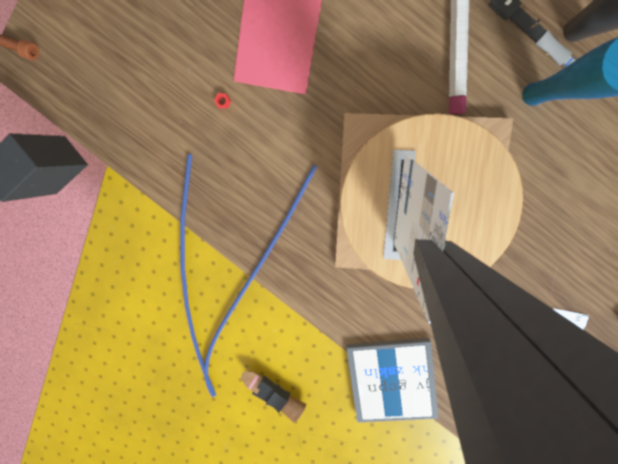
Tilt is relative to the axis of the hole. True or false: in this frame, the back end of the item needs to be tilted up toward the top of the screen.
True
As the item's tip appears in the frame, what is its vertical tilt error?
Tip tilted up
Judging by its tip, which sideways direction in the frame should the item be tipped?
Right
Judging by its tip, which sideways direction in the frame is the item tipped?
Left
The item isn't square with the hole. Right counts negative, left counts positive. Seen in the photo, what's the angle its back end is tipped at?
-4.3°
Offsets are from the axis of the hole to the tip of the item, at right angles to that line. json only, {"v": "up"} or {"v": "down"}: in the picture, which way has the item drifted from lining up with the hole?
{"v": "up"}
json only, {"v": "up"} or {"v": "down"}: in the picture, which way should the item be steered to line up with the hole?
{"v": "down"}
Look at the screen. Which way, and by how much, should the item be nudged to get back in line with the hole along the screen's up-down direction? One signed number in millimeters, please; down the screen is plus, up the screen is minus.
+4.0 mm
